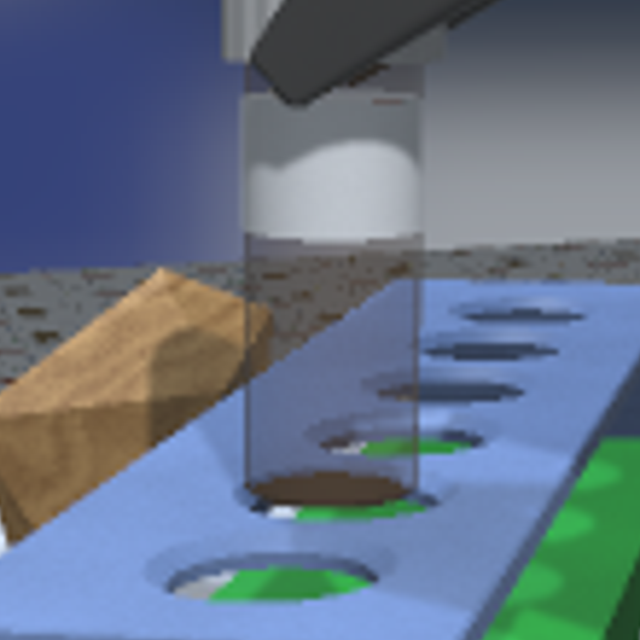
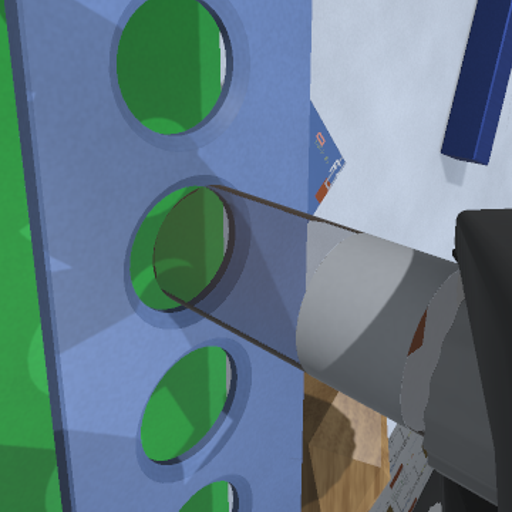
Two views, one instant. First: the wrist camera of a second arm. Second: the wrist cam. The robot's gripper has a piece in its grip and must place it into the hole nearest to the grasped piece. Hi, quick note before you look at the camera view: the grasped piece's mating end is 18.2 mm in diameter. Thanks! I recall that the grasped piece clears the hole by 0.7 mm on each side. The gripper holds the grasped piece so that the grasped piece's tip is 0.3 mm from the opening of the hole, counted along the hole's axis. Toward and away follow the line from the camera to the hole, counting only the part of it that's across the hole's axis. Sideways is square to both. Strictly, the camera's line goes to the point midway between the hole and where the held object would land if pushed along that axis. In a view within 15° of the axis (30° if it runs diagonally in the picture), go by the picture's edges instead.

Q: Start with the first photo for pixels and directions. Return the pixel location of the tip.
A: [331, 490]
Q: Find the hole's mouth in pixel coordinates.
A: [345, 490]
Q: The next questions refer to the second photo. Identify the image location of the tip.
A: [201, 242]
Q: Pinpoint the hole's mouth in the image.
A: [194, 252]
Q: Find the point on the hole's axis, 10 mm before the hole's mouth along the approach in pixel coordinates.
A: [241, 271]
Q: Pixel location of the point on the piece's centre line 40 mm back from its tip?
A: [437, 344]
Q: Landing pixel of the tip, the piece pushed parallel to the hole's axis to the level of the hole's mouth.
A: [199, 241]
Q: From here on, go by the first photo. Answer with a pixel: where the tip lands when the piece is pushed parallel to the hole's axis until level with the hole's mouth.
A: [331, 493]
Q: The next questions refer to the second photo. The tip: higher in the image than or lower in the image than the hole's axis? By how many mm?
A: higher, 1.7 mm
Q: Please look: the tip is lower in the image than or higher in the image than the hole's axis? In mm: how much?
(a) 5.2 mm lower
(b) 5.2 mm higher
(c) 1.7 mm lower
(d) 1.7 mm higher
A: d
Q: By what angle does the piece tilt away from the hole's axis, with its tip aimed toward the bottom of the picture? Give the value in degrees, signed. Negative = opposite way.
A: -1
